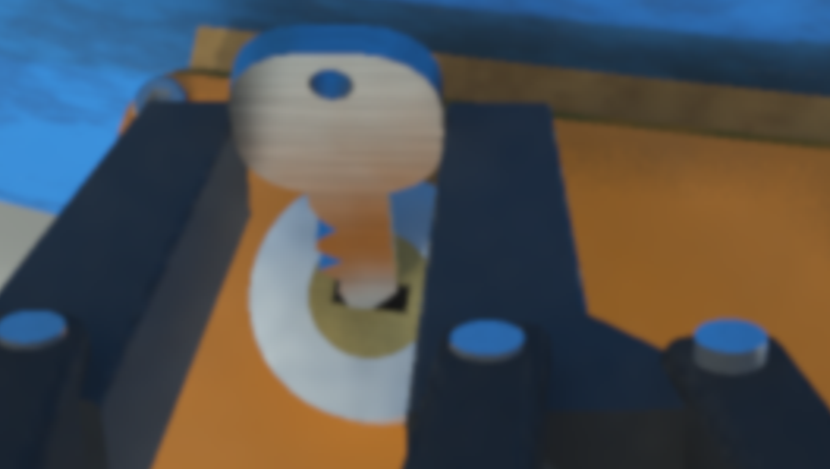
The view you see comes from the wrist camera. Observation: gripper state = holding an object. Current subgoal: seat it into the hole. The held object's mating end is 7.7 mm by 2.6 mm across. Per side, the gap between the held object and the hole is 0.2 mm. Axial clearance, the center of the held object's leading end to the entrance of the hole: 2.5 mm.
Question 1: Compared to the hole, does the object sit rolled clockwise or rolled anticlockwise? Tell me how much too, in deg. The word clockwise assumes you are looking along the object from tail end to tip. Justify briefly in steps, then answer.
Across its tip, its midline runs from x=350, y=297 to x=373, y=297
Matched to the hole, that would run from x=351, y=295 to x=372, y=299
So it's rolled about 10° anticlockwise
Final answer: 10° anticlockwise

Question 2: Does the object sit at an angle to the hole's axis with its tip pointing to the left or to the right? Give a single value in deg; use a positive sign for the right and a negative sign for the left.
-6

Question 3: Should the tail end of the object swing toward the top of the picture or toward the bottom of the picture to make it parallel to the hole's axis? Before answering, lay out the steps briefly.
Tip at x=361, y=297
30 mm back along its center line: x=337, y=105
If it were straight, that would be at x=287, y=246
The difference has a component of 149.1 px toward the top of the picture
At about 11.15 px/mm, that's 149.1 / 11.15 = 13.4 mm
Its tail end leans asin(13.4 / 30) = 27° that way, so its tip points toward the bottom of the picture
Final answer: down
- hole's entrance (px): x=371, y=294
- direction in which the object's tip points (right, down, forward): [0.00, 0.72, 0.69]
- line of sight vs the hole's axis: 15°
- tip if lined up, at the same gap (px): x=366, y=290
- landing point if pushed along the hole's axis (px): x=367, y=301
